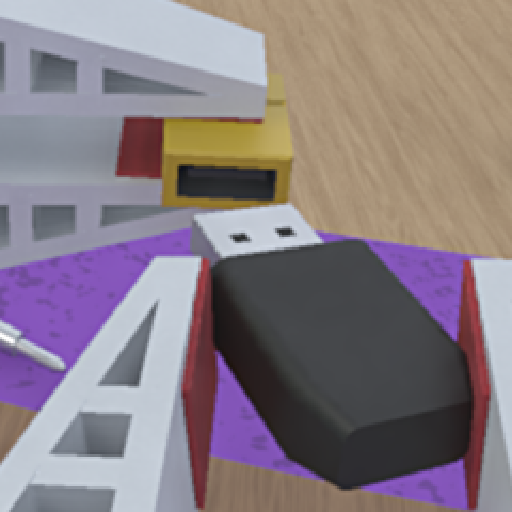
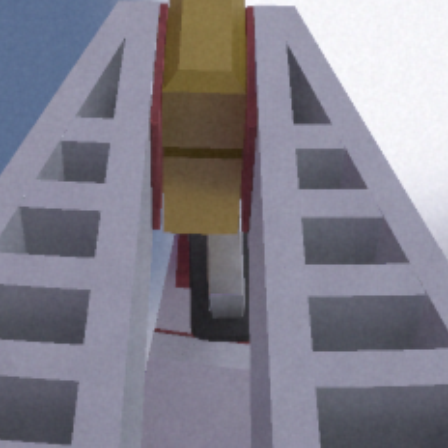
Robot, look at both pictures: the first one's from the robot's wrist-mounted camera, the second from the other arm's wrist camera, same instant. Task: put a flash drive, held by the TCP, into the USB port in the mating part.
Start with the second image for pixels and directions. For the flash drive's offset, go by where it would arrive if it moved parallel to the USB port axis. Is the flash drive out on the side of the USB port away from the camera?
Yes
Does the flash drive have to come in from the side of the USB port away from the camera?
Yes
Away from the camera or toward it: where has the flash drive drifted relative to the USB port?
Away from it
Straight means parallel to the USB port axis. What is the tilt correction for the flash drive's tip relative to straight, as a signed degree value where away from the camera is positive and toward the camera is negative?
+20°
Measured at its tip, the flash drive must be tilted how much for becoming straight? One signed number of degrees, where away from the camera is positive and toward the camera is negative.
+20°
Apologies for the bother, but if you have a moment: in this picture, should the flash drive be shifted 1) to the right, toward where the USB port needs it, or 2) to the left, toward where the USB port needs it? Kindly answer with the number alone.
2
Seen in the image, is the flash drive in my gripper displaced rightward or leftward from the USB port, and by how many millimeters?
Rightward, 3.1 mm
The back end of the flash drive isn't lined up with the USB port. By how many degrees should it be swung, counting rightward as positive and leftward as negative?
-2°
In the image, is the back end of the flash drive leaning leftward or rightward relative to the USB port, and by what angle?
Rightward, 2°
